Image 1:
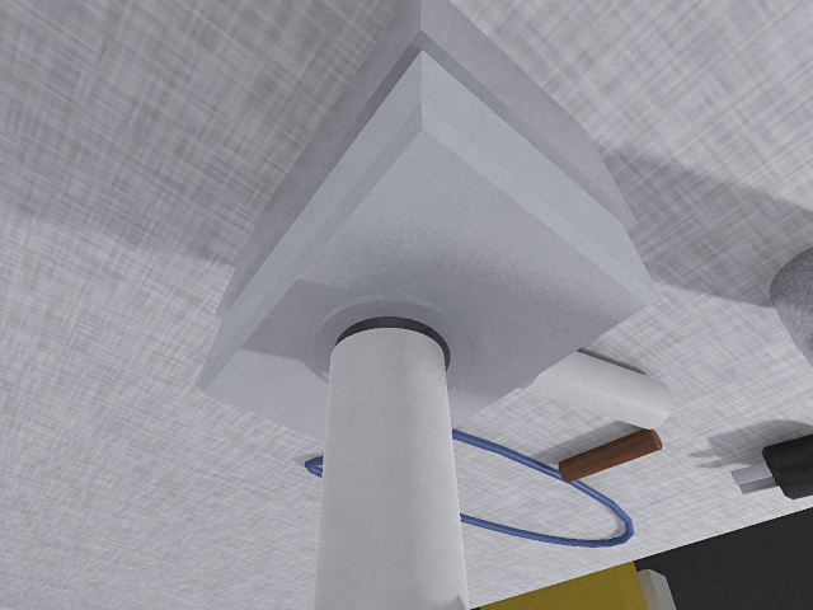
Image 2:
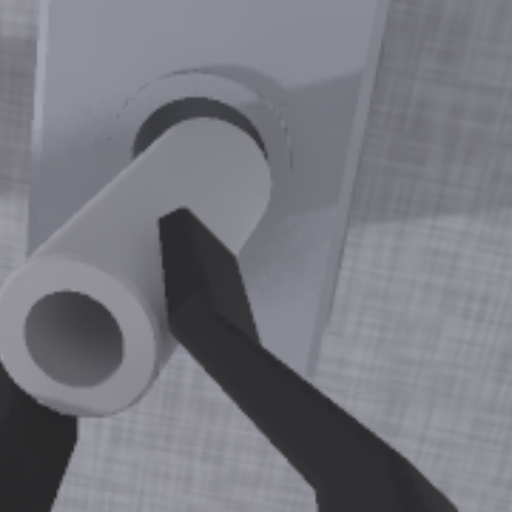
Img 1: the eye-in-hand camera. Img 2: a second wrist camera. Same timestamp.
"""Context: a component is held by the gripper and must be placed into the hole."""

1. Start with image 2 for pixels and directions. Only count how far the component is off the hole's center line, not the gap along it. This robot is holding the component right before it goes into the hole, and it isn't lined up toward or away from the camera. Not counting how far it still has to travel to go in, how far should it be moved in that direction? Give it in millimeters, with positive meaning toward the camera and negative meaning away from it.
+1 mm
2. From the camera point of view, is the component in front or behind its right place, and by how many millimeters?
Behind, 1 mm
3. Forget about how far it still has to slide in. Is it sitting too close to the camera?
No
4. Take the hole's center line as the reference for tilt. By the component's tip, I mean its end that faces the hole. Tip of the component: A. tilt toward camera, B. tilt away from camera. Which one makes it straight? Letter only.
A
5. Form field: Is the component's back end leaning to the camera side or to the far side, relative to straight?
The back end leans 3° to the camera side.
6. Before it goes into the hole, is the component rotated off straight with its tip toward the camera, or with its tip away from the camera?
It's rotated with its tip away from the camera.
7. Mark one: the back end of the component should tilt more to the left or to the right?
right
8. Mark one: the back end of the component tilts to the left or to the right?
left
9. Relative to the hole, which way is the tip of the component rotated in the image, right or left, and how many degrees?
Right, 9 degrees
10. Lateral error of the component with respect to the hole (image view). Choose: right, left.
Right
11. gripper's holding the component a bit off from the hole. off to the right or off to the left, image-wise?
to the right
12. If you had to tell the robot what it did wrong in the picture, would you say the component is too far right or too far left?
I'd say it's too far right.
